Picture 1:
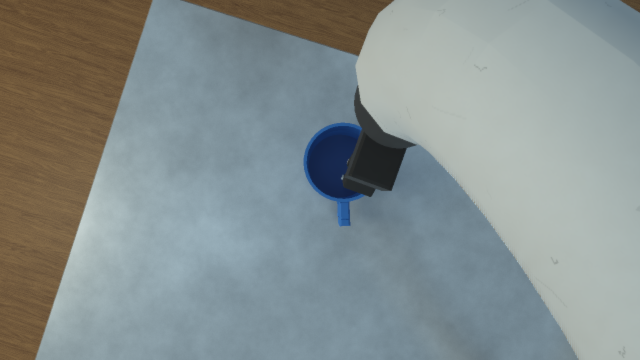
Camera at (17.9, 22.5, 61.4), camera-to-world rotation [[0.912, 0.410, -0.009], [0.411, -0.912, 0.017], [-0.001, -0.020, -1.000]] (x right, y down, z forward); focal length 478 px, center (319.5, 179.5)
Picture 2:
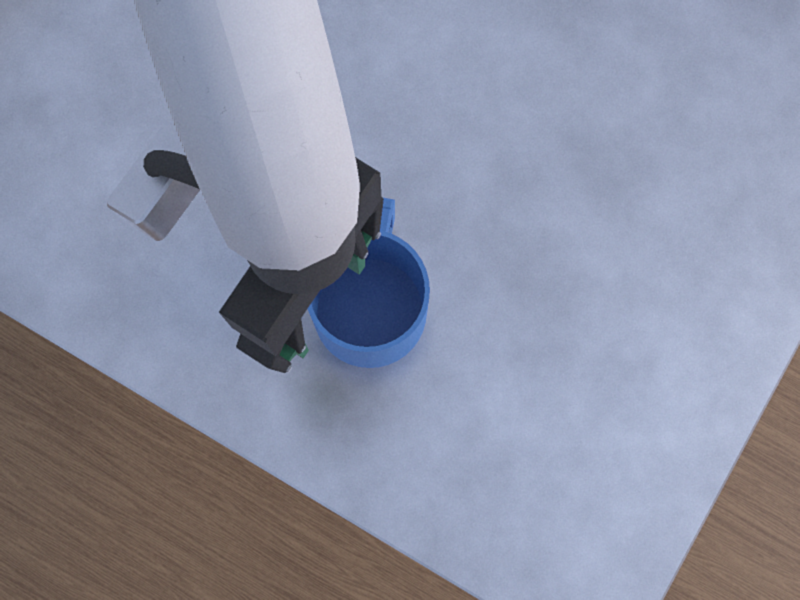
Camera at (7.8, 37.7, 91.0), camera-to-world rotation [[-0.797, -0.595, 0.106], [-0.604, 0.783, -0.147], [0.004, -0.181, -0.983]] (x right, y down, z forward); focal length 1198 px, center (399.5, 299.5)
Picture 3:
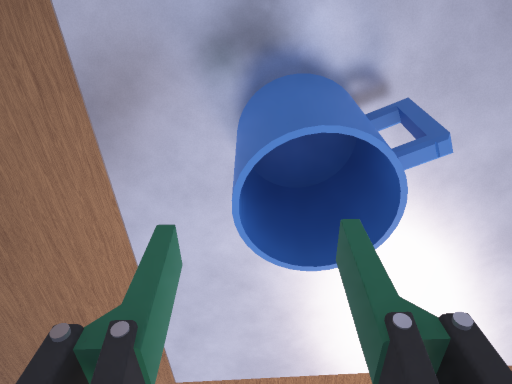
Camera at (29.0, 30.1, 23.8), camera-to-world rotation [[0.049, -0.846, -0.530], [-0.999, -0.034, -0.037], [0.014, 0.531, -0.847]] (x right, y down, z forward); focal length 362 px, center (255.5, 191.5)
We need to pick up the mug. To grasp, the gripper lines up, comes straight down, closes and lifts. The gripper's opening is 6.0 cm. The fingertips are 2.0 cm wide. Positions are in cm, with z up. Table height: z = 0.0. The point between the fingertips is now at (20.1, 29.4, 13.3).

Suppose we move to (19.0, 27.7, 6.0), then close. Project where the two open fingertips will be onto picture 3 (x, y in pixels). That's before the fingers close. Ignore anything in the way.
(232, 177) and (338, 174)

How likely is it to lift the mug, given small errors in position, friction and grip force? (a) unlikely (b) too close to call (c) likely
b

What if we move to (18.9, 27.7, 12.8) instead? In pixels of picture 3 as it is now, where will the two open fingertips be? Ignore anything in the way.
(224, 262) and (371, 258)

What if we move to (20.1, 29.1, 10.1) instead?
(198, 201) and (330, 197)
